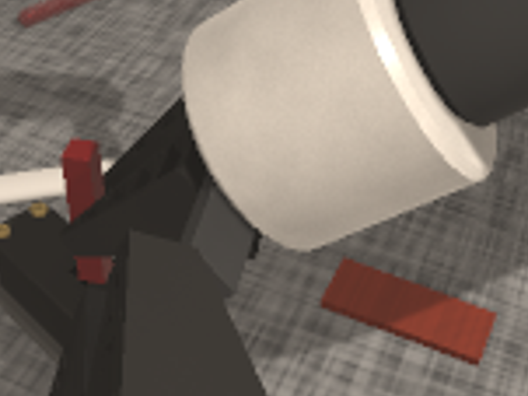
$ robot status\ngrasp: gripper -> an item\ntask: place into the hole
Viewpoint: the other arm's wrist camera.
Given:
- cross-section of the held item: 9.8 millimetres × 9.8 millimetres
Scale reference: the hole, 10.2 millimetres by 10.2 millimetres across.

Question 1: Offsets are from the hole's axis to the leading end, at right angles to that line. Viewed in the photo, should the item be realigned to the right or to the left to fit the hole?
Left

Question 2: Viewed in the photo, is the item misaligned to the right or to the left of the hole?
Right

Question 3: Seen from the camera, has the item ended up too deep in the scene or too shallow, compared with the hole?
Too shallow

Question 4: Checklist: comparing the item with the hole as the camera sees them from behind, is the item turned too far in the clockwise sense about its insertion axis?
No

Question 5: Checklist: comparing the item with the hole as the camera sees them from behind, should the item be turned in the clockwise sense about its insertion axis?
Yes

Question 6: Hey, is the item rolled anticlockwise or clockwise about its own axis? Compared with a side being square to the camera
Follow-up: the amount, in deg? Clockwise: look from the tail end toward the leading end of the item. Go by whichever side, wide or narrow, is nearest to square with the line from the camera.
Hard to tell from this view: somewhere between 29.0° clockwise and 13.0° anticlockwise. A closer look or another angle would help.
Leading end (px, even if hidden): (96, 273)
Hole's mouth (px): (87, 271)
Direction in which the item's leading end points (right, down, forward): [0.07, 0.70, 0.71]
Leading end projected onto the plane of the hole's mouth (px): (96, 276)
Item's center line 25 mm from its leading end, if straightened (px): (91, 224)
